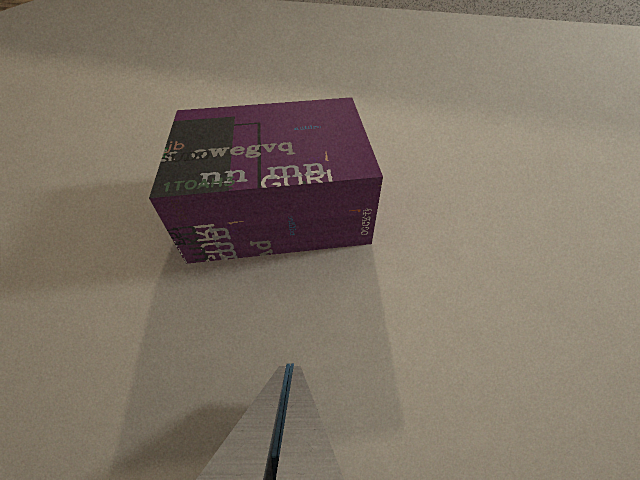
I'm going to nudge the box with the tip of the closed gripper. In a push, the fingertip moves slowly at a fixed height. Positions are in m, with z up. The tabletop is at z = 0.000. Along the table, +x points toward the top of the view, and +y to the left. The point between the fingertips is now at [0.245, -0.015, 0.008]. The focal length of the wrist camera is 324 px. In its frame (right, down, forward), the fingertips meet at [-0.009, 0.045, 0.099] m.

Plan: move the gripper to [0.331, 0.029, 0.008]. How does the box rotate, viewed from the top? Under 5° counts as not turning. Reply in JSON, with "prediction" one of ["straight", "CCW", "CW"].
{"prediction": "CW"}
